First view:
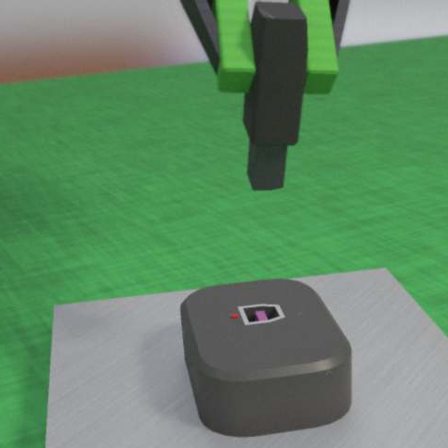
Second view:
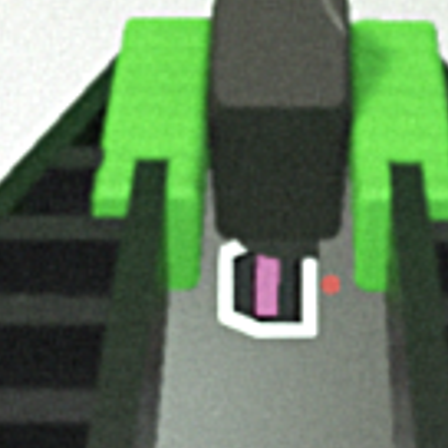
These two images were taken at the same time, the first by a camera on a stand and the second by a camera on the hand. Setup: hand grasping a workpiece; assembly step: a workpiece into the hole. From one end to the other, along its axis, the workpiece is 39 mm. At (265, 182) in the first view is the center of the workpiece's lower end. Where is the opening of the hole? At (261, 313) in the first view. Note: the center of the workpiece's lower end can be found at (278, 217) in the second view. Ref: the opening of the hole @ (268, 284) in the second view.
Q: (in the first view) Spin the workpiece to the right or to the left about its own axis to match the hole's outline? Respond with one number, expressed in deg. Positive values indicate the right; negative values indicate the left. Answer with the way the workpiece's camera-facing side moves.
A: 1
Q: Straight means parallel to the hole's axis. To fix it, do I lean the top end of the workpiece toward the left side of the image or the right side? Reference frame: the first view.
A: Left side
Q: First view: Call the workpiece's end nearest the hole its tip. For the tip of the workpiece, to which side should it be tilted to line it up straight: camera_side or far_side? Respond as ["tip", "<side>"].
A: ["tip", "camera_side"]
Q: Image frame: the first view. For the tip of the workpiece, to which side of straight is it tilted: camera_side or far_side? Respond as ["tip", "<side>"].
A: ["tip", "far_side"]
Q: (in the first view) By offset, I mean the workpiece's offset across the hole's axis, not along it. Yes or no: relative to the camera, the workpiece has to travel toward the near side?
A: No
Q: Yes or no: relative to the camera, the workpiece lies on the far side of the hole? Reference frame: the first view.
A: No
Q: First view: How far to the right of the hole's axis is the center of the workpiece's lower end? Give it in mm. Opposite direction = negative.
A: 2
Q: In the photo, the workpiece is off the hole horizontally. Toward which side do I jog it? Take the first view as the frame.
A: The left side
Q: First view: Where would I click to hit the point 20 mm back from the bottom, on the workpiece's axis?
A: (272, 99)
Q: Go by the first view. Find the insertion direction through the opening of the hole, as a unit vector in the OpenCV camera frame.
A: [0.02, 0.90, 0.45]
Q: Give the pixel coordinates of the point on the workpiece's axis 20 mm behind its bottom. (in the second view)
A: (279, 134)
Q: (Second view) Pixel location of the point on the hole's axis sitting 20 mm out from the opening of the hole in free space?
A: (284, 266)
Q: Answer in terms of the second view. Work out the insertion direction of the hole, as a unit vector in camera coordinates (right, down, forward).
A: [-0.14, 0.24, 0.96]
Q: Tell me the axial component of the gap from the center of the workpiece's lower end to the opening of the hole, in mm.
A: 34 mm
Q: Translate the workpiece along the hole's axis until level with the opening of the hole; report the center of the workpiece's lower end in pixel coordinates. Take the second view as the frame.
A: (252, 255)
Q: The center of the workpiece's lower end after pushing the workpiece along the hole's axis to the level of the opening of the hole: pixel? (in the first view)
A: (271, 317)
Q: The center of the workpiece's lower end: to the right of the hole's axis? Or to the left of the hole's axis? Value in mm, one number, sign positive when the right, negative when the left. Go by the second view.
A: -2
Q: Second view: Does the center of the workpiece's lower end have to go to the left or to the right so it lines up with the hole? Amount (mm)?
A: right, 2 mm
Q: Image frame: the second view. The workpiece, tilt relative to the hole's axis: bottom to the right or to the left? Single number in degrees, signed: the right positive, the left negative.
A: 5
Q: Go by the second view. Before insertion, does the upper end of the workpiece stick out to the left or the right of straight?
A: left
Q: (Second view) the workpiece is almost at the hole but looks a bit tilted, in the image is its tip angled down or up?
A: its tip is angled down.
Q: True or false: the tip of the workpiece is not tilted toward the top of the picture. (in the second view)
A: True
